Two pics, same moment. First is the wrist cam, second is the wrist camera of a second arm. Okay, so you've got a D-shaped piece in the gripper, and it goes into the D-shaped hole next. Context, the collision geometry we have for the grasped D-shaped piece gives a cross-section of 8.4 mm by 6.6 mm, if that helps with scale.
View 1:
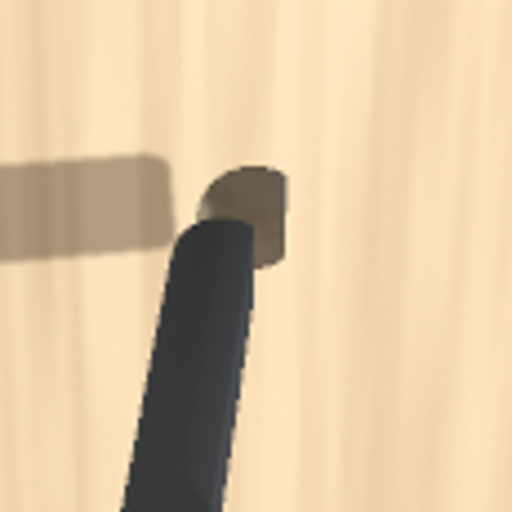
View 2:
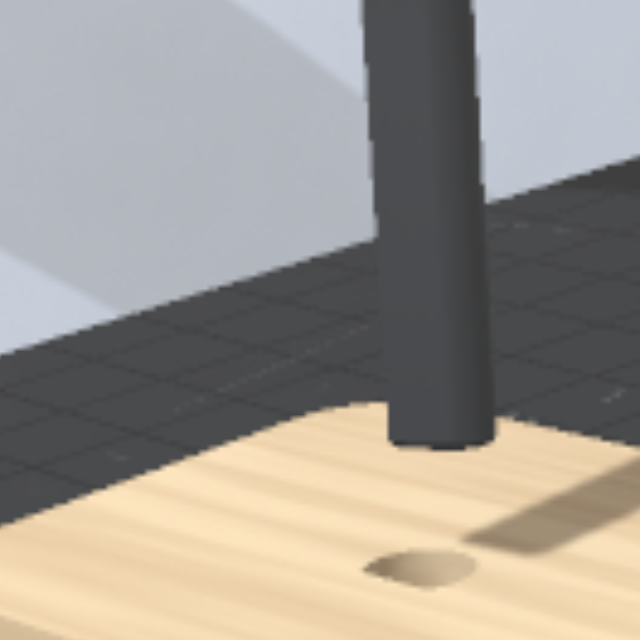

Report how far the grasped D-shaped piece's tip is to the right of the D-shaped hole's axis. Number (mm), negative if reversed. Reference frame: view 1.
-3

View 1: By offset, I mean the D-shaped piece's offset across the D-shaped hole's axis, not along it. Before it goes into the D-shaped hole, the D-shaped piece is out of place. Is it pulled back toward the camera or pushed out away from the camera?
Pulled back

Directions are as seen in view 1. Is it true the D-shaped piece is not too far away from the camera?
Yes

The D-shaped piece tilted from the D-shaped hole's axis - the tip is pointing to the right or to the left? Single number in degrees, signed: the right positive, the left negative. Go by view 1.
+9

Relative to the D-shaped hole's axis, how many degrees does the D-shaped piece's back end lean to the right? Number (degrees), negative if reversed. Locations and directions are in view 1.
-9

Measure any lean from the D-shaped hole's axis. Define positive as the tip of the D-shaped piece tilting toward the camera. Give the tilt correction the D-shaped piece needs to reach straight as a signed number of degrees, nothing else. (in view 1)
-6

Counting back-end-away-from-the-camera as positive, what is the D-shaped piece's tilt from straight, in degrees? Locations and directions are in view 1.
6 degrees
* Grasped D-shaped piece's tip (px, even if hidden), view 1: (224, 259)
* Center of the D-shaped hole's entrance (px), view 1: (251, 218)
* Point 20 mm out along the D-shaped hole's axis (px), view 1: (267, 333)
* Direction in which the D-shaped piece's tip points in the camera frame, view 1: [0.13, -0.68, 0.72]
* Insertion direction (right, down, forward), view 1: [0.00, -0.59, 0.81]
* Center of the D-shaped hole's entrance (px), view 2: (418, 569)
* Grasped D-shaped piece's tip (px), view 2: (443, 446)
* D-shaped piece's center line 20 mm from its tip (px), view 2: (426, 177)
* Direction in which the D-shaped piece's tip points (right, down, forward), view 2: [0.09, 0.96, 0.27]
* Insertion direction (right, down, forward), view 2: [0.12, 0.89, 0.45]
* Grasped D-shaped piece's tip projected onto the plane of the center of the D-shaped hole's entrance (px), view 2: (452, 561)
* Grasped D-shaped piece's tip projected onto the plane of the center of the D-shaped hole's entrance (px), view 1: (218, 209)
